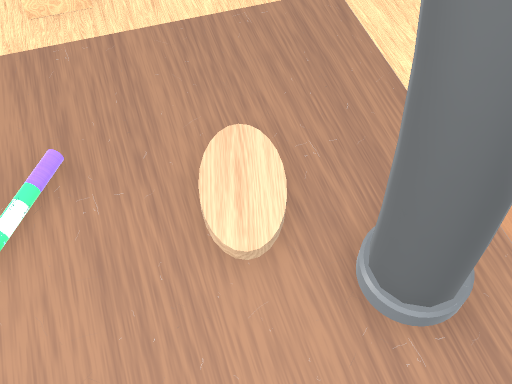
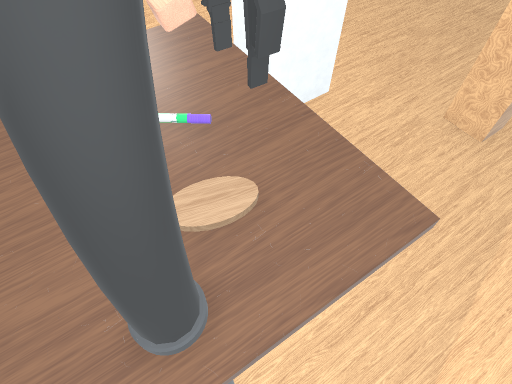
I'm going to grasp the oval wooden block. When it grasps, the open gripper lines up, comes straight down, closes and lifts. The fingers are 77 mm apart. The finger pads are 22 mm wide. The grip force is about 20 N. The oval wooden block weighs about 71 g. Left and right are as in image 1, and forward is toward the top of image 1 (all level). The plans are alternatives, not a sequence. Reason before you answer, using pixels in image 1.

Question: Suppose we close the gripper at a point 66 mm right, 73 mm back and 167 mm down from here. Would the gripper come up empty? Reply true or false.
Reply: Open fingertips: (196, 202) and (281, 185)
Their height above the table: 7 mm
Way in: a finger hits the oval wooden block at (285, 190).
Answer: true

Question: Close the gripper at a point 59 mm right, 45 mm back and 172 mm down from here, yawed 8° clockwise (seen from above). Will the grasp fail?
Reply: Open fingertips: (190, 175) and (274, 168)
Their height above the table: 3 mm
Way in: a finger hits the oval wooden block at (276, 170).
Answer: Yes

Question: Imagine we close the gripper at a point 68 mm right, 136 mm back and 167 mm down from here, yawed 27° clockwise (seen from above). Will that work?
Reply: Open fingertips: (195, 247) and (287, 267)
Their height above the table: 8 mm
Way in: clear.
The fingers overlap it by 6 mm from their tips.
They meet a corner or a slope.
That's too steep for friction to hold.
Answer: No.
